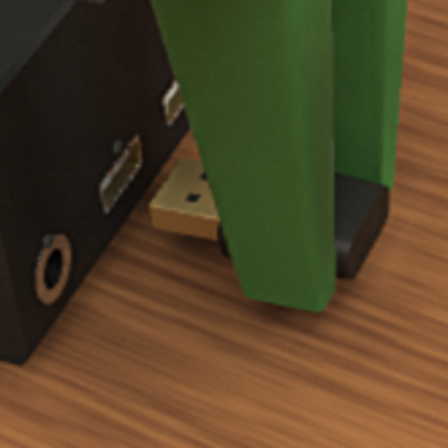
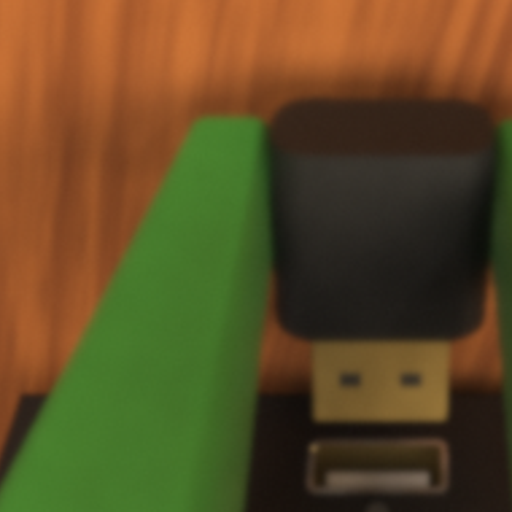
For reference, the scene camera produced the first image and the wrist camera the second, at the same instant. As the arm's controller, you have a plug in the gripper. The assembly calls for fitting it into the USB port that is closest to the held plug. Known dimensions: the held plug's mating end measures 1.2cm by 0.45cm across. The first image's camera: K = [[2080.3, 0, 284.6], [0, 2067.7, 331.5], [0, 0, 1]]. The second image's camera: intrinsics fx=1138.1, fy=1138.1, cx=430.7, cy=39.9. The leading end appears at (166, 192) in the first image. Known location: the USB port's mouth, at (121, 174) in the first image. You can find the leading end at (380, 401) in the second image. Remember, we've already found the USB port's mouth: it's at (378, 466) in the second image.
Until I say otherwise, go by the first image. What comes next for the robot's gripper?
Move the plug 1.3 mm toward the top of the picture and 0.9 mm toward the viewer. Then push it straight in.

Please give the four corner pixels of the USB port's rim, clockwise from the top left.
(136, 138), (140, 162), (105, 211), (101, 186)

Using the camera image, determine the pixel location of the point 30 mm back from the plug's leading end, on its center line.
(354, 229)

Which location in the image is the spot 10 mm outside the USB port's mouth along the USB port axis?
(181, 186)

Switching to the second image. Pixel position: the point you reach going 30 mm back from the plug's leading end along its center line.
(382, 148)

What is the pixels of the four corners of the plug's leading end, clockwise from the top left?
(316, 382), (444, 381), (446, 421), (314, 422)

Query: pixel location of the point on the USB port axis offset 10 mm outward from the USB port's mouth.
(378, 396)

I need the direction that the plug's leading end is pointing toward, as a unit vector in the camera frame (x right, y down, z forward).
[-0.03, 0.83, 0.55]

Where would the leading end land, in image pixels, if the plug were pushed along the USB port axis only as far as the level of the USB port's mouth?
(380, 452)

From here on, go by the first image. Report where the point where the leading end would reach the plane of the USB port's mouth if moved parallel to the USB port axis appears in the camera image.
(122, 183)
